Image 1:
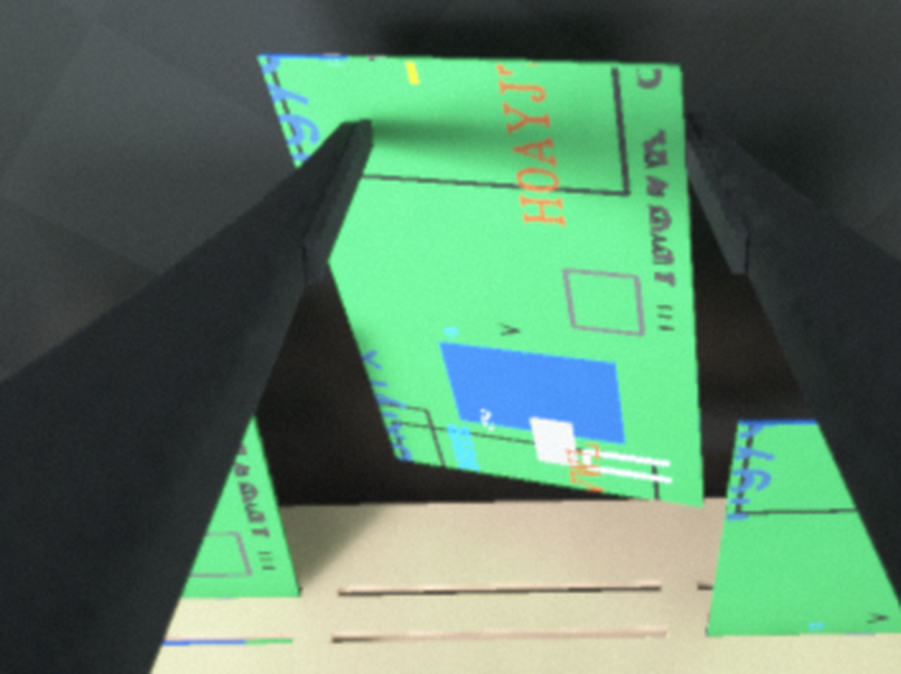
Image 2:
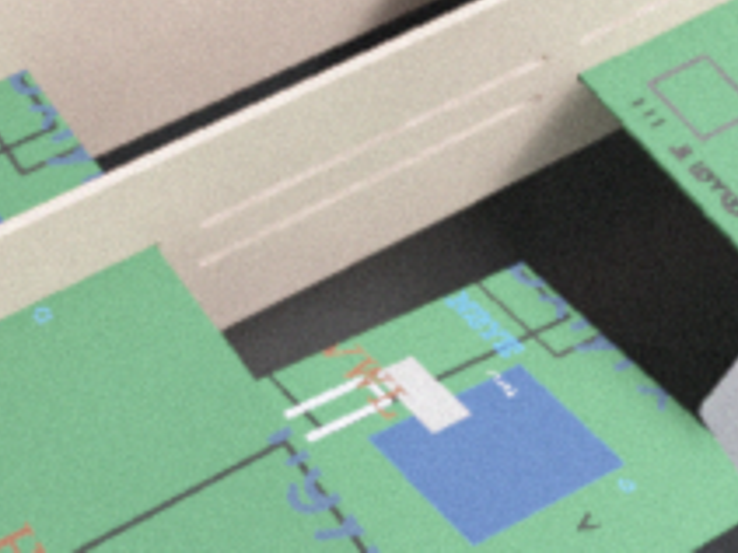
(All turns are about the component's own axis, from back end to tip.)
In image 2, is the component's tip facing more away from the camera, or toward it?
Away

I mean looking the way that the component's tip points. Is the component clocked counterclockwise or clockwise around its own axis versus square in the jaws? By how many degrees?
Clockwise, 16°
